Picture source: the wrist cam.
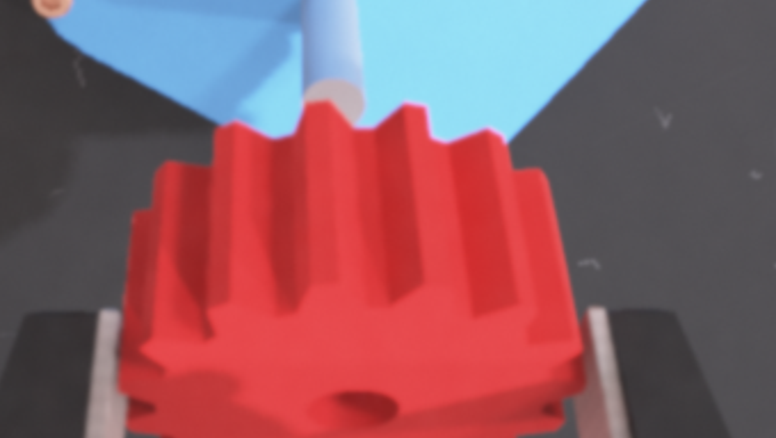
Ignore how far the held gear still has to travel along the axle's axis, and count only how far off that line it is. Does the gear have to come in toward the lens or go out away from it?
out
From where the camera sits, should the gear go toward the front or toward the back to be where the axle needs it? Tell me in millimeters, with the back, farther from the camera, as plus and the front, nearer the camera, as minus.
+2.4 mm
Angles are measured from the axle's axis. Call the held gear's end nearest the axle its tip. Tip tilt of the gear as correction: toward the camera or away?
As correction, the tip should be tilted 13° away from the camera.
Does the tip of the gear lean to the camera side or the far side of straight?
It leans to the camera side, by 13°.
